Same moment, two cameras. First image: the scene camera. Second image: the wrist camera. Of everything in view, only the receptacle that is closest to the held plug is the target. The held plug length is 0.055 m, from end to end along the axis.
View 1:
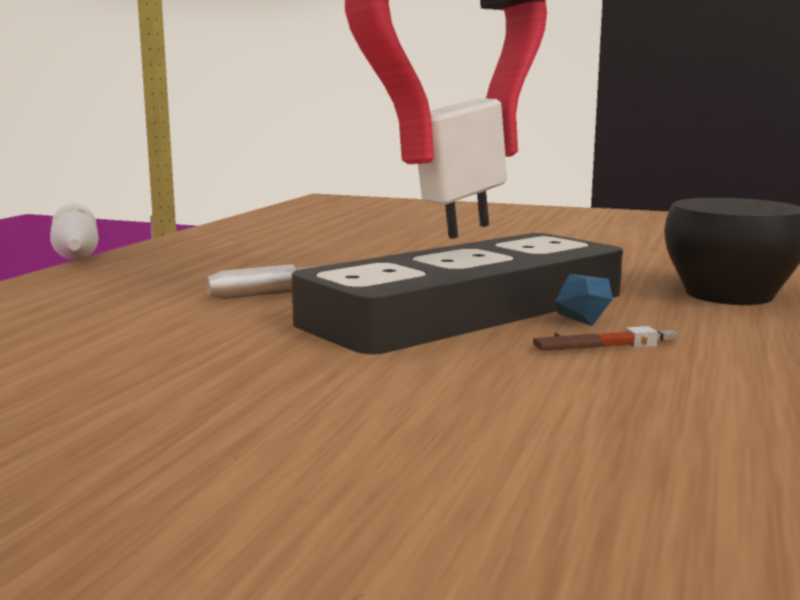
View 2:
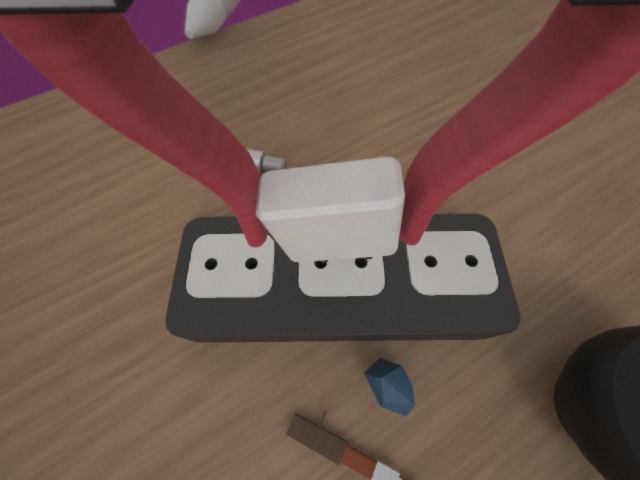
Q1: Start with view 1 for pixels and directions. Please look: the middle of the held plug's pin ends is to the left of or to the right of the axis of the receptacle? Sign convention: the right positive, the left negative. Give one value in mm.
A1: 2.4

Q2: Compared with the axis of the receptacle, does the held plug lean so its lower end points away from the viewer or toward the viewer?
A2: away

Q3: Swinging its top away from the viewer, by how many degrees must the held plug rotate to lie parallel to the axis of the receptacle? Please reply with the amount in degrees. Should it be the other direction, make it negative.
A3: 7

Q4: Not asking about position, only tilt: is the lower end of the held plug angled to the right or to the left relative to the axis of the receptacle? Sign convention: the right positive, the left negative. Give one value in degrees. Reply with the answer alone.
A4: 7

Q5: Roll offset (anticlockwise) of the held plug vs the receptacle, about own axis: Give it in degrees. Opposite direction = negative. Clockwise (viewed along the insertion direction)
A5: 0

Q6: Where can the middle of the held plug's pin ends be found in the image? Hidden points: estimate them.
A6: (469, 231)

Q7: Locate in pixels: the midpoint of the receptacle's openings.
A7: (463, 258)

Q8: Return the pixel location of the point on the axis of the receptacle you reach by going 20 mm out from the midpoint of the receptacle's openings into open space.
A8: (464, 213)

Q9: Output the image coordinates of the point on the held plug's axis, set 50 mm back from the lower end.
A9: (458, 118)

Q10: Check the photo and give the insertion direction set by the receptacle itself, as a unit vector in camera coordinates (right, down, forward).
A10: [0.00, 0.97, 0.25]

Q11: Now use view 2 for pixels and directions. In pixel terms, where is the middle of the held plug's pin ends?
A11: (346, 256)

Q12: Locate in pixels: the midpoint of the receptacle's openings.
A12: (340, 262)

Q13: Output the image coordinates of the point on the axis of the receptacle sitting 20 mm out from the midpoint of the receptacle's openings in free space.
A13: (343, 245)

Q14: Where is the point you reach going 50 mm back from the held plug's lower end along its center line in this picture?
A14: (328, 194)

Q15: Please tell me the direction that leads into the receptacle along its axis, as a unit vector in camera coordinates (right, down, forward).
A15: [0.01, 0.42, 0.91]

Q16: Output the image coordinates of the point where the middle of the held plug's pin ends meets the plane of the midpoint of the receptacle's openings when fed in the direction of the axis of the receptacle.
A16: (344, 266)

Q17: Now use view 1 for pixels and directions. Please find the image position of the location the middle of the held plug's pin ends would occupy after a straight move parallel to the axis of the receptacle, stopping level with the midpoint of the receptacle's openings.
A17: (468, 258)

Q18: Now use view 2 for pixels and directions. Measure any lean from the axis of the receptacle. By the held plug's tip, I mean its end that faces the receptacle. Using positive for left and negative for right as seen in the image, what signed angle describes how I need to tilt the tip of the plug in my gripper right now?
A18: 9°
